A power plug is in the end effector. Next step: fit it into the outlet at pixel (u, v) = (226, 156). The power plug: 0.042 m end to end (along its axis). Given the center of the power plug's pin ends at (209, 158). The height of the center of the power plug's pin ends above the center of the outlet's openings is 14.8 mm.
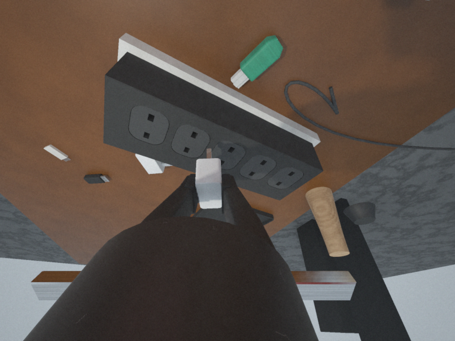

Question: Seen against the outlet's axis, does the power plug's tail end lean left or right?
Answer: Right
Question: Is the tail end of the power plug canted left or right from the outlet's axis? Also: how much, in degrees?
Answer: 4.1° right
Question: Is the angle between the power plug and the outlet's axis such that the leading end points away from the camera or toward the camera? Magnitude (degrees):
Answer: 3.9° toward
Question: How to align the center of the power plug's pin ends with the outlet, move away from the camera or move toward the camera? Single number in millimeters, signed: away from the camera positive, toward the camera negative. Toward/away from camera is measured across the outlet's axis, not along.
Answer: 11.5
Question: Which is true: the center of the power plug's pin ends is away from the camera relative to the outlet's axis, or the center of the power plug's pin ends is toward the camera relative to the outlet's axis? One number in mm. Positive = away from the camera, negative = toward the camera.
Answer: -11.5
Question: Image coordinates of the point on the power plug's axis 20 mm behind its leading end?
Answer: (209, 175)
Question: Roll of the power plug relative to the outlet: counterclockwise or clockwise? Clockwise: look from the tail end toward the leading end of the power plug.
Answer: Counterclockwise
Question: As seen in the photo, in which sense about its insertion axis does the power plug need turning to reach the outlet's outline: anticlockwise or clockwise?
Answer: clockwise
